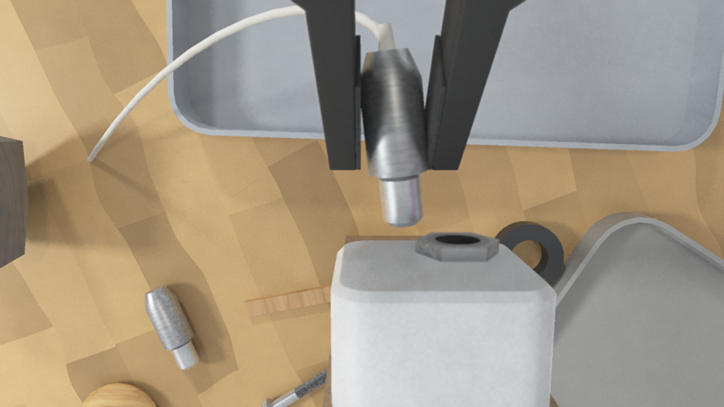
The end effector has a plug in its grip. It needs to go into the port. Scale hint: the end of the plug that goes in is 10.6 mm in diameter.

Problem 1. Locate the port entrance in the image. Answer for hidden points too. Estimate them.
(457, 239)
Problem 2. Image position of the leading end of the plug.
(403, 222)
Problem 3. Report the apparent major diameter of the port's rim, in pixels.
46 px
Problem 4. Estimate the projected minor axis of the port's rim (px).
10 px
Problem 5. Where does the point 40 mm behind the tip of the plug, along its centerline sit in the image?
(388, 65)
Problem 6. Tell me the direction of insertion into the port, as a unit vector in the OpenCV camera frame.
[0.00, 0.99, 0.16]
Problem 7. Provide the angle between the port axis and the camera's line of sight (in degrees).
77°
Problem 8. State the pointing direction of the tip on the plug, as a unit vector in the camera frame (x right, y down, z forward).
[0.11, 0.96, 0.26]
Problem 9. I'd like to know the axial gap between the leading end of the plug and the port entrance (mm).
2.2 mm
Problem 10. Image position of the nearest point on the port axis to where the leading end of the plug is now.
(457, 230)
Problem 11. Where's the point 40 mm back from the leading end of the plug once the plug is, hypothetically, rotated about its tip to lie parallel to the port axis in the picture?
(405, 65)
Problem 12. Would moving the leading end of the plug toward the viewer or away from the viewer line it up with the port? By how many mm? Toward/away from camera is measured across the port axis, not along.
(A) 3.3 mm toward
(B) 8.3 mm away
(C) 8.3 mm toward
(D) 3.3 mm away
C
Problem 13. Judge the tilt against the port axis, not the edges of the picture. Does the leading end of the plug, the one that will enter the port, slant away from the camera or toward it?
away
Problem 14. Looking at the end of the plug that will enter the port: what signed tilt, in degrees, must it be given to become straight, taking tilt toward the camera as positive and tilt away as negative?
7°
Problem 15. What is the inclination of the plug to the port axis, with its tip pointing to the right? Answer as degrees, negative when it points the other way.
6
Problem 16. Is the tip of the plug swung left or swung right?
It's swung right.
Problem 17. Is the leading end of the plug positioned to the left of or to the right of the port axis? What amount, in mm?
left, 13.5 mm
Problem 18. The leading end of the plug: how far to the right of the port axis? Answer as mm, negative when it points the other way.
-13.5
